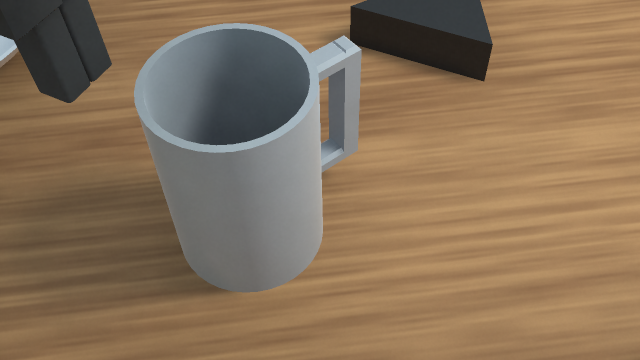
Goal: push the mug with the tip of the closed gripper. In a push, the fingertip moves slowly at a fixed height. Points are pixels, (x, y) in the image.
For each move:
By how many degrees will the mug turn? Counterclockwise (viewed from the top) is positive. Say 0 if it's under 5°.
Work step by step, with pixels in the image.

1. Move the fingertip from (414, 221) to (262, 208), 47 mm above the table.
Center of mass: (254, 166)
Looking along the push, its line passes 24 mm left of the center of mass.
Pushing on the left turns it clockwise.
Answer: -22
